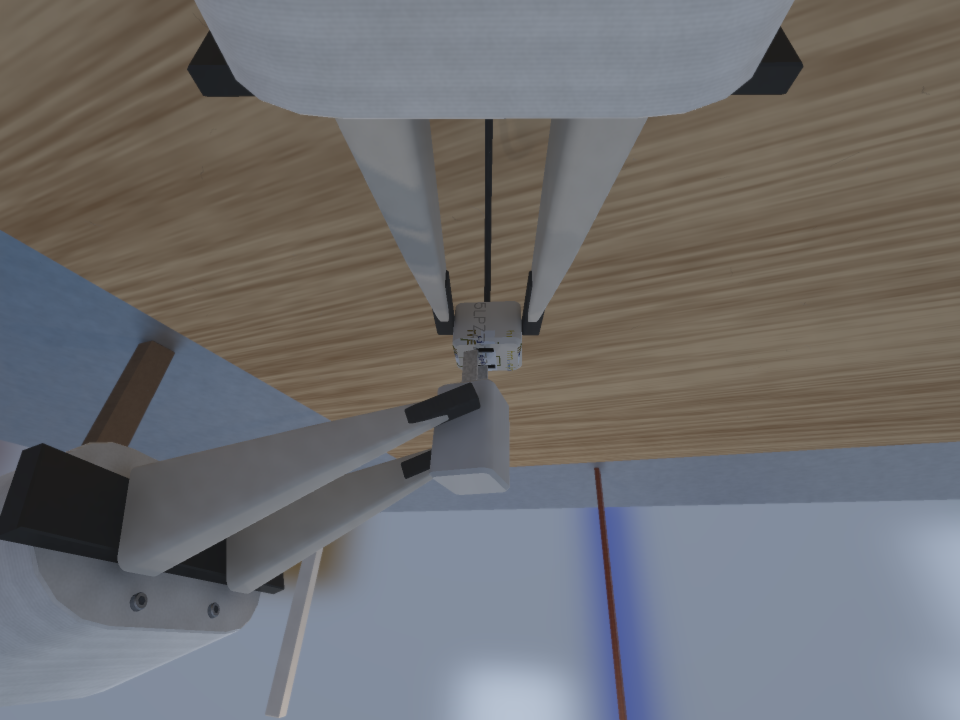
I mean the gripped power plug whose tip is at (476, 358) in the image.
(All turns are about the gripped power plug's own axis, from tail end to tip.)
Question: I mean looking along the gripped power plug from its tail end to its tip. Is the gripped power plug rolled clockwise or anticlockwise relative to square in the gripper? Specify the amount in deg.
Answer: 13° anticlockwise

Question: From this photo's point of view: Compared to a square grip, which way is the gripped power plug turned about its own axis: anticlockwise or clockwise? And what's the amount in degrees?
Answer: 13° anticlockwise

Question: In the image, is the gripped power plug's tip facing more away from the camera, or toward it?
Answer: Away

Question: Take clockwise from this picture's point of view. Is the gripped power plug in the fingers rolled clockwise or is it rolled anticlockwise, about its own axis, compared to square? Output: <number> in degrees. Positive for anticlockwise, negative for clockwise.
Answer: 13

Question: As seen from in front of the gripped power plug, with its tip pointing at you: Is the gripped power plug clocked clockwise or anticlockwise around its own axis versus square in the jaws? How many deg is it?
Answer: 13° clockwise
